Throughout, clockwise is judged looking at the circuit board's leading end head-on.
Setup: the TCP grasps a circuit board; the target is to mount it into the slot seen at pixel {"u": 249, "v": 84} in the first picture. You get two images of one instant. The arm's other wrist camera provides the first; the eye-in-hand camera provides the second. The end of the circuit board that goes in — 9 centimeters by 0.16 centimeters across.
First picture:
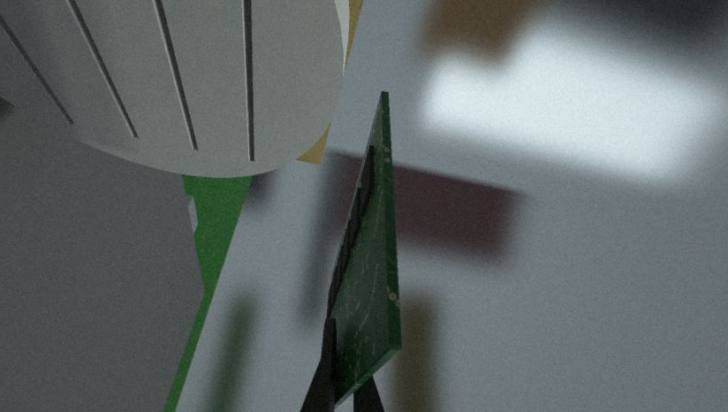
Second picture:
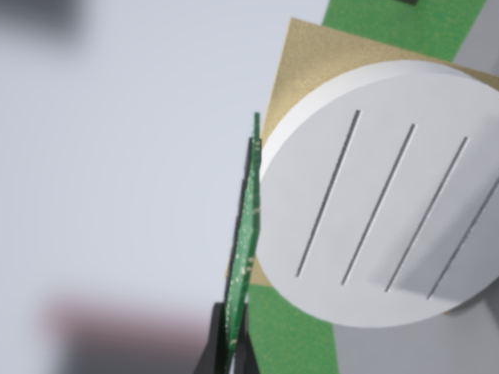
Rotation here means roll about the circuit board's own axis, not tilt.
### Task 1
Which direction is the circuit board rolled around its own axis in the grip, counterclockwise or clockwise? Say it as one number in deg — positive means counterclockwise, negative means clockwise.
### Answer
10.2
